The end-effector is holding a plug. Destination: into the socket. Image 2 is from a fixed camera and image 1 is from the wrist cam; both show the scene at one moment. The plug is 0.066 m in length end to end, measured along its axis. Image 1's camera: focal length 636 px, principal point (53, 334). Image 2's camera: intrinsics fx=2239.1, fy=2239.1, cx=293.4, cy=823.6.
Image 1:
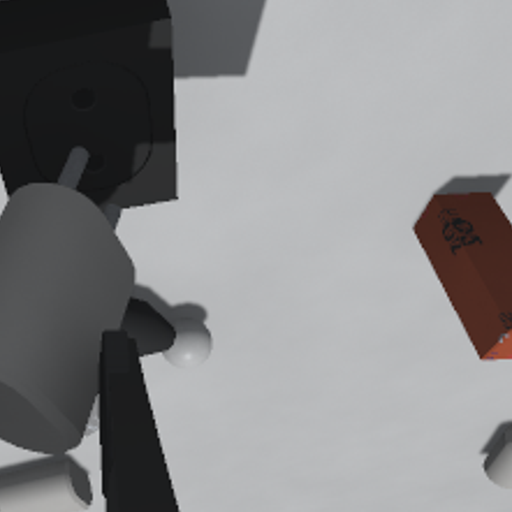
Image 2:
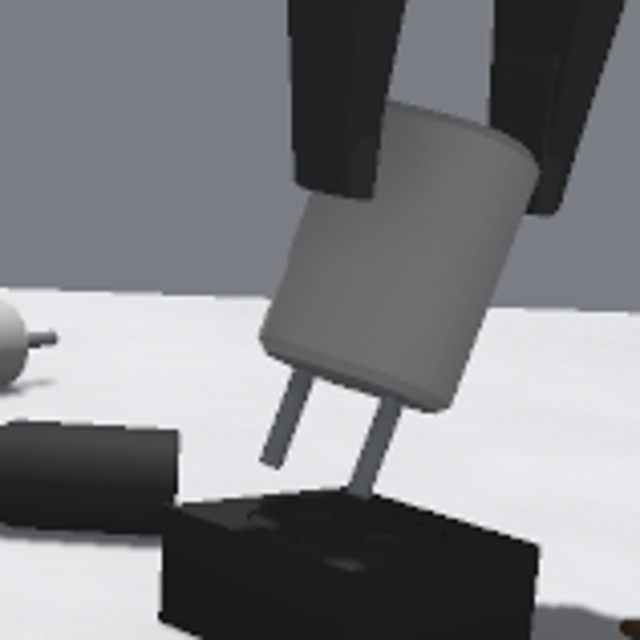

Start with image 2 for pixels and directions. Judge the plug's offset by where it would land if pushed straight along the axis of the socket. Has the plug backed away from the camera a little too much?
Yes

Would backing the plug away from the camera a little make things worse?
Yes

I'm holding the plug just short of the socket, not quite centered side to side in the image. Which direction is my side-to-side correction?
Rightward.

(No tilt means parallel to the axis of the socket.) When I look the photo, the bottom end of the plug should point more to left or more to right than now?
right

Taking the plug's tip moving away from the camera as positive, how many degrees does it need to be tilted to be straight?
15.0°
